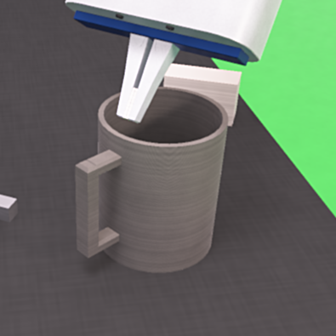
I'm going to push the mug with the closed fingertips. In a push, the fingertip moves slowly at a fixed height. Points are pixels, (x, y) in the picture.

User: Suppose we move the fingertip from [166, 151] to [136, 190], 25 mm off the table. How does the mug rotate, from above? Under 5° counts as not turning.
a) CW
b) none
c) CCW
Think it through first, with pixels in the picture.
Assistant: In the picture, it goes mostly down.
The center of mass is at [151, 190]. Projected to the push's height, it's at [150, 211].
The push's line passes left of the center of mass.
Pushing down, left of the center of mass, turns it counterclockwise.
Answer: c
